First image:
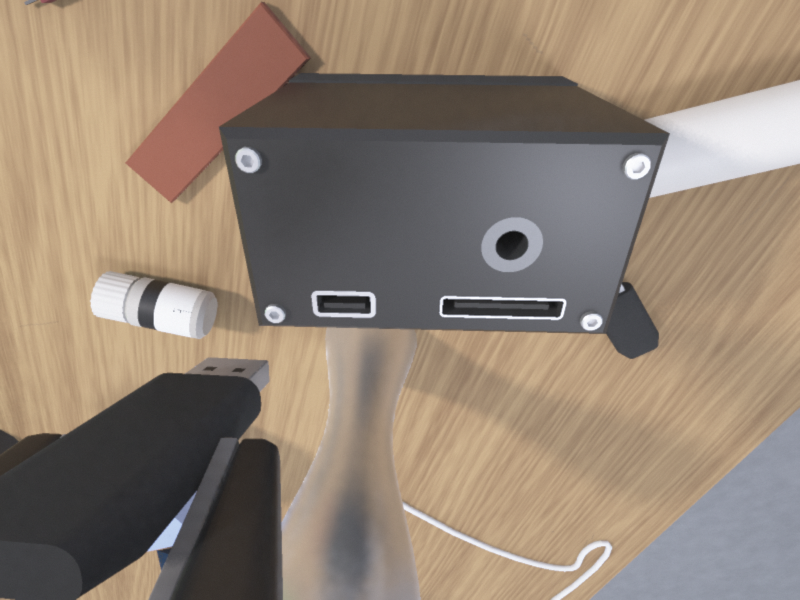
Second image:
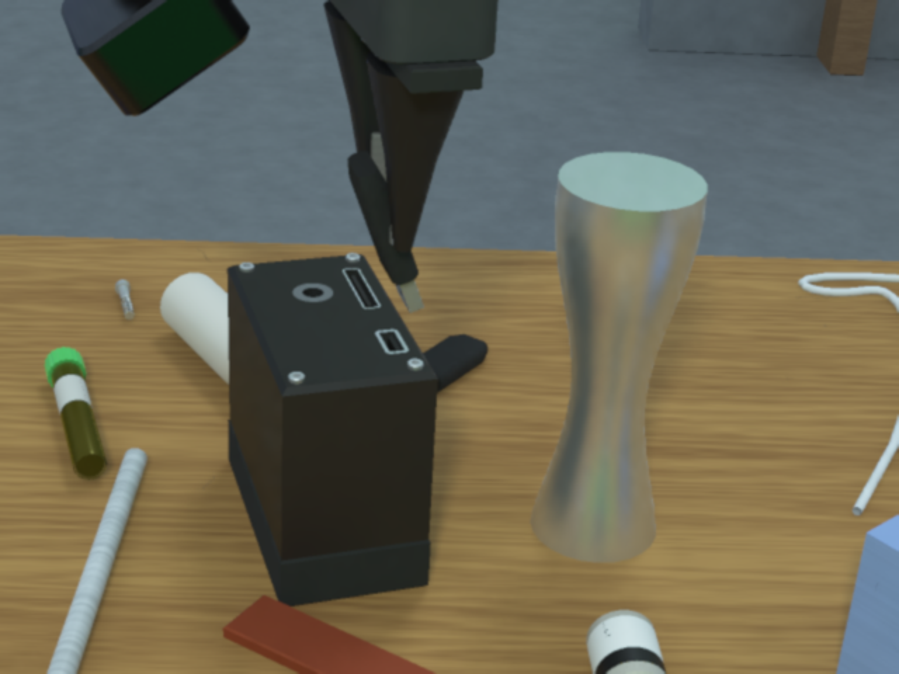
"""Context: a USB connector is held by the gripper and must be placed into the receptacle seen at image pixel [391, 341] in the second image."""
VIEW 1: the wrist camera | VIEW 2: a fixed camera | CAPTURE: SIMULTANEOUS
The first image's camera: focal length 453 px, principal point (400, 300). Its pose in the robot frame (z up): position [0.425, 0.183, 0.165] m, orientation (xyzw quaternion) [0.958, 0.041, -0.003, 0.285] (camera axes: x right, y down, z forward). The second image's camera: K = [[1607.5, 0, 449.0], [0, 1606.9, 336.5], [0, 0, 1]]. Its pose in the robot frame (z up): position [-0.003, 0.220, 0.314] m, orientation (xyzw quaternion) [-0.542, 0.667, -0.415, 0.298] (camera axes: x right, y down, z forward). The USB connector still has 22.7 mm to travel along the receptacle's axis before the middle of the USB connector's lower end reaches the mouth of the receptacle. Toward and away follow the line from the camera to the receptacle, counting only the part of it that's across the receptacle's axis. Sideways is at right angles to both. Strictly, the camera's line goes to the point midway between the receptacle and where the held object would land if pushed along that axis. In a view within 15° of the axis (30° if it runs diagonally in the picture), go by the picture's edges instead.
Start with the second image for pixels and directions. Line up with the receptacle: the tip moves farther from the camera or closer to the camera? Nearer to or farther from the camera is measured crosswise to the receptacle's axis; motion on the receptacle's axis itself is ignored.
farther

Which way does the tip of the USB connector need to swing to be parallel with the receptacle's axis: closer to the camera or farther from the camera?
closer

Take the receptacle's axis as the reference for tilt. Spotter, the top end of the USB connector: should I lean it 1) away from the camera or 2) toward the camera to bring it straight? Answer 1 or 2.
1

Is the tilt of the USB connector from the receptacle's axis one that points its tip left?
no

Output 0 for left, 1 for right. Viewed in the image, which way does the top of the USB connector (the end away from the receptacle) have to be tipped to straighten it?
1

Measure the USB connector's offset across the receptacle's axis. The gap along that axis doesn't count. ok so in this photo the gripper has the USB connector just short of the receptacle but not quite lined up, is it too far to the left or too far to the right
too far to the right
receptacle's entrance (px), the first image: (343, 304)
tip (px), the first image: (238, 369)
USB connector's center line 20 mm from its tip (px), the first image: (180, 419)
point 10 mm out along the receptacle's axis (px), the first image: (337, 330)
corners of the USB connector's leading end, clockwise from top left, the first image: (207, 356), (269, 359), (270, 382), (209, 378)
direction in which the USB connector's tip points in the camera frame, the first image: [0.08, -0.22, 0.97]
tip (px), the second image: (411, 300)
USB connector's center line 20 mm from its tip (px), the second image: (391, 245)
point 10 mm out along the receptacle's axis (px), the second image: (392, 312)
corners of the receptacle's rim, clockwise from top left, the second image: (378, 332), (394, 331), (405, 350), (389, 352)
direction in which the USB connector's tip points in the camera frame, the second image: [0.26, 0.76, 0.60]
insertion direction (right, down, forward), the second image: [-0.05, 0.88, 0.48]
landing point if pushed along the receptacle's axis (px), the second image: (408, 368)
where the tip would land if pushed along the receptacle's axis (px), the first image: (270, 303)

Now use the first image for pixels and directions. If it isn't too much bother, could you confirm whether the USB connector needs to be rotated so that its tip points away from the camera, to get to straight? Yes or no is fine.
No
